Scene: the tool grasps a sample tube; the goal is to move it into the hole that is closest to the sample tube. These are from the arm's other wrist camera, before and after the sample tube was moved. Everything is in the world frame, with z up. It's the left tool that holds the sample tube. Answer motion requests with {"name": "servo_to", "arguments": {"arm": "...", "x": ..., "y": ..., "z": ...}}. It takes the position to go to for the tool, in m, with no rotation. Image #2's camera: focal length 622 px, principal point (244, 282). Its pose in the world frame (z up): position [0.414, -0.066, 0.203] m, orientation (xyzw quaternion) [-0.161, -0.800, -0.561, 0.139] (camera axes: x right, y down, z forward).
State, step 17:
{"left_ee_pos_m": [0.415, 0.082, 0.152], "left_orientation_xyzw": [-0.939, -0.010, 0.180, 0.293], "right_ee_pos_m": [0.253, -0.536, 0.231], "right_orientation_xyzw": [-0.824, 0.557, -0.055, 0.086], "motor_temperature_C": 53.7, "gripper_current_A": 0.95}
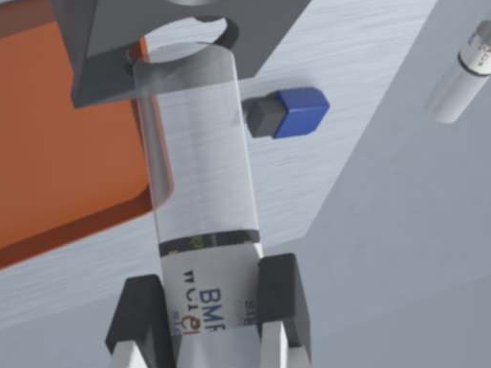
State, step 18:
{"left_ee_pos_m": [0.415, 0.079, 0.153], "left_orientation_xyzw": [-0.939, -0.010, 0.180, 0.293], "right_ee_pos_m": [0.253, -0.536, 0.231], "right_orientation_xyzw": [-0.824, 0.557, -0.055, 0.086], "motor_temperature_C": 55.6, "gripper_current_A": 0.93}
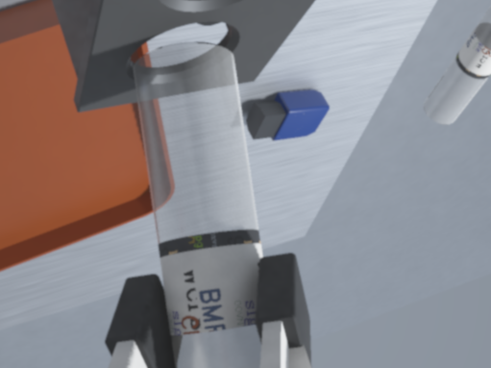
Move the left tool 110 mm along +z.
{"name": "servo_to", "arguments": {"arm": "left", "x": 0.415, "y": 0.079, "z": 0.263}}
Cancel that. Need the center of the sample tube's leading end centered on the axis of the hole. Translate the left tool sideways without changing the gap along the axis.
{"name": "servo_to", "arguments": {"arm": "left", "x": 0.414, "y": 0.081, "z": 0.153}}
